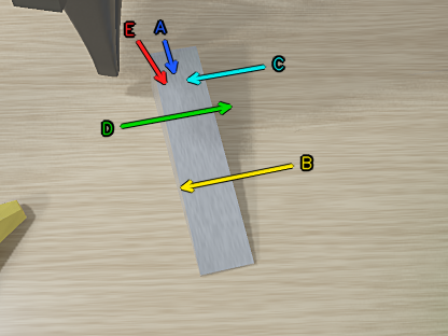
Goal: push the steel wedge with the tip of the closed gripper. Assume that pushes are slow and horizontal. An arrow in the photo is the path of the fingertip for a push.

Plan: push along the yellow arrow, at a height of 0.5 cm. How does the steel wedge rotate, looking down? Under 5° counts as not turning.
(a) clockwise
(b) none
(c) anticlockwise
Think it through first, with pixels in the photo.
The push goes from (291, 165) to (182, 187).
In the photo, it goes mostly left.
The center of mass is at (190, 132). Projected to the push's height, it's at (189, 136).
The push's line passes below the center of mass.
Pushing left, below the center of mass, turns it clockwise.
Answer: a
